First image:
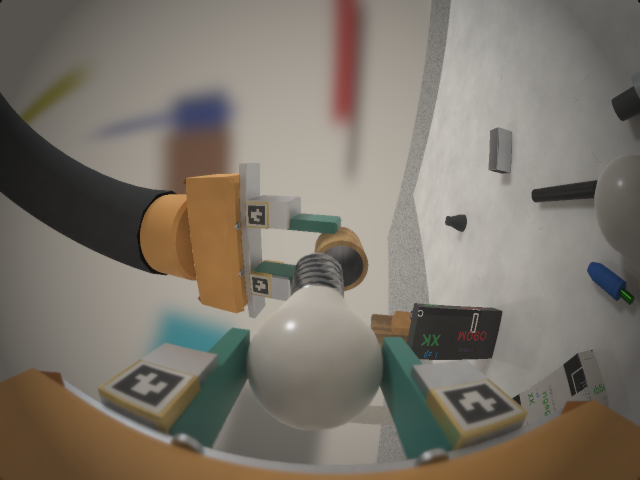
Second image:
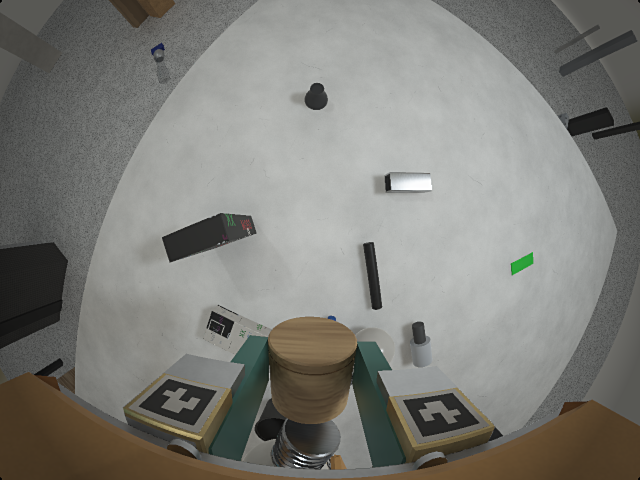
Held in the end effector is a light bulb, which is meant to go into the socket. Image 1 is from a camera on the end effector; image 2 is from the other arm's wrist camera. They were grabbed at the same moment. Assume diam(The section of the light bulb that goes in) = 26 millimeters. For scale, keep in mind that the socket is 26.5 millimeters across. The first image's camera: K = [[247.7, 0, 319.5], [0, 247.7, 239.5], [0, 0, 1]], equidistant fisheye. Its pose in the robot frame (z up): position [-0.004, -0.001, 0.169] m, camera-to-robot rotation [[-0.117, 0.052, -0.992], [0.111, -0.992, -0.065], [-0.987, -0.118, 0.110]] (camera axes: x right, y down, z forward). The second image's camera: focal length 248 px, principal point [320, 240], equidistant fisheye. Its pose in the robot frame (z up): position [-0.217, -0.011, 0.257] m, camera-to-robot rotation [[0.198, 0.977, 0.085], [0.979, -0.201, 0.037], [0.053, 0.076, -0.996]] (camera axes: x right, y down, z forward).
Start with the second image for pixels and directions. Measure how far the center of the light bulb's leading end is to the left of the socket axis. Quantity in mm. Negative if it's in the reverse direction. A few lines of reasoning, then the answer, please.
Leading end at [312, 431], socket at [309, 395]
Gap along the axis ≈ 10.5 mm
Pushed straight in, it lands at [313, 417]
Its miss has a component of 5.5 px right
Scale that way ≈ 2.47 px/mm
Offset = 5.5 / 2.47 = 2.2 mm
Answer: -2.2

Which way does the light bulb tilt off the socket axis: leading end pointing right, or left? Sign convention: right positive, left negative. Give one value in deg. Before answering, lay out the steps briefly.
Leading end at [312, 431]
30 mm back along its center line: [295, 460]
If it were straight, that would be at [310, 462]
The difference has a component of 15.1 px left
At about 2.06 px/mm, that's 15.1 / 2.06 = 7.3 mm
Its tail end leans asin(7.3 / 30) = 14° that way, so its leading end points right
Answer: 14

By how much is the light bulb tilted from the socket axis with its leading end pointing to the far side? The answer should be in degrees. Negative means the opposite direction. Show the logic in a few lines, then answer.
Leading end at [312, 431]
30 mm back along its center line: [295, 460]
If it were straight, that would be at [310, 462]
The difference has a component of 0.3 px to the far side
At about 1.59 px/mm, that's 0.3 / 1.59 = 0.2 mm
Its tail end leans asin(0.2 / 30) = 0° that way
Answer: 0

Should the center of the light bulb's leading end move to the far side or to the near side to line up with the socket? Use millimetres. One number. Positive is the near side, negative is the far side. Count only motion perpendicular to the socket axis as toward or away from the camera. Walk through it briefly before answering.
The second image: leading end at [312, 431], socket at [309, 395]
The first image: leading end at [318, 270], socket at [340, 267]
Let g be the gap along the axis, d the offset away from the second image's camera, and s the offset to the right in the second image
s ≈ 2.2 mm
In the second image it looks 16.4 mm out along the axis: 0.68 g - 0.73 d + 0.01 s = 16.4
In the first image it looks -12.1 mm across the axis (right is positive): 0.99 d + 0.16 s = -12.1
Solving: g = 10.6 mm, d = -12.6 mm
Answer: -12.6
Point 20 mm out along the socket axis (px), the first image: [342, 283]
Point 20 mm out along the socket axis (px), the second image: [308, 421]
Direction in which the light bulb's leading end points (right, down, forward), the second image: [0.30, -0.93, -0.19]
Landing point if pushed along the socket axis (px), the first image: [318, 263]

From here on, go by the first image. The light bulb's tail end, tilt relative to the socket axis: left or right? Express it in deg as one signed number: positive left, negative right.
0
